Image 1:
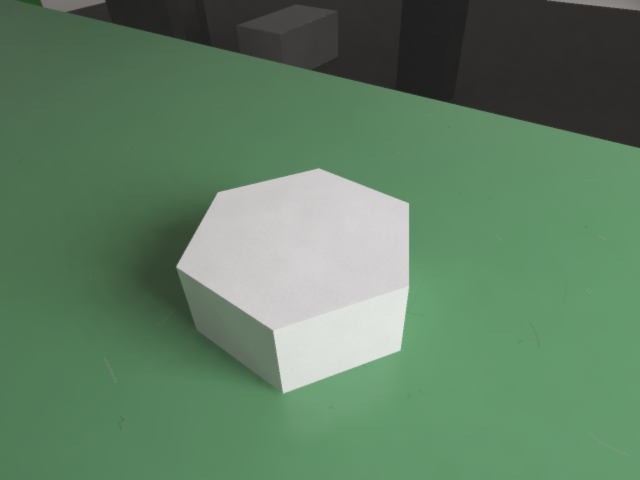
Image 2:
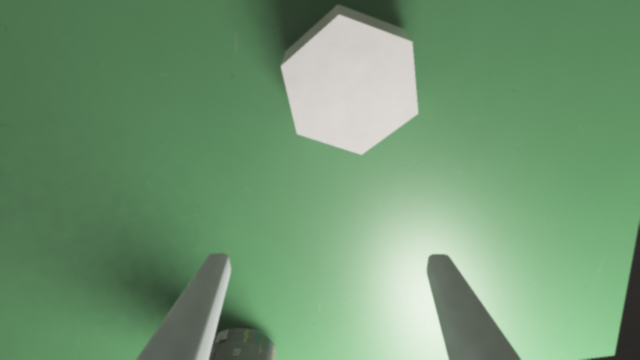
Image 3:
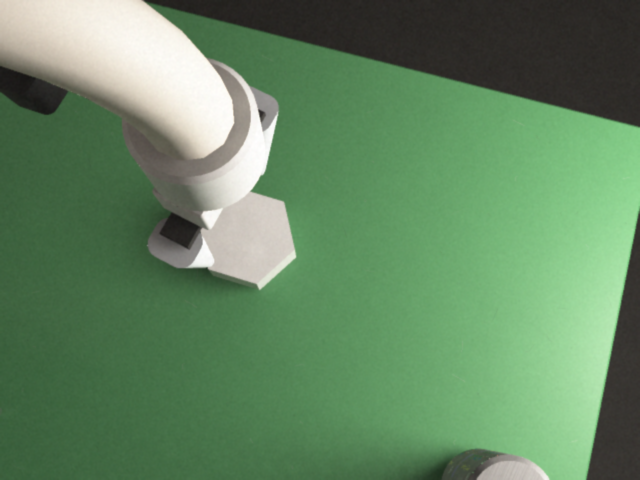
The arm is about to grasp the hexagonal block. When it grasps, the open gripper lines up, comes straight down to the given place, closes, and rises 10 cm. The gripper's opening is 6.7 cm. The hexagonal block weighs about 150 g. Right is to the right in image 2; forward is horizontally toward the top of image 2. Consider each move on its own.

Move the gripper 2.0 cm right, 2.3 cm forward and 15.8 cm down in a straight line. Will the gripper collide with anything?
Yes

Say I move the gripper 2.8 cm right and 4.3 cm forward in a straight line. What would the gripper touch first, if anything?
Nothing

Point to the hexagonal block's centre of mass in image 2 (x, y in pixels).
(350, 81)

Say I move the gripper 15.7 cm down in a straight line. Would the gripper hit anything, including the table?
Yes

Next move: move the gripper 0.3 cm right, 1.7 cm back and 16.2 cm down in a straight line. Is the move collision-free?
No
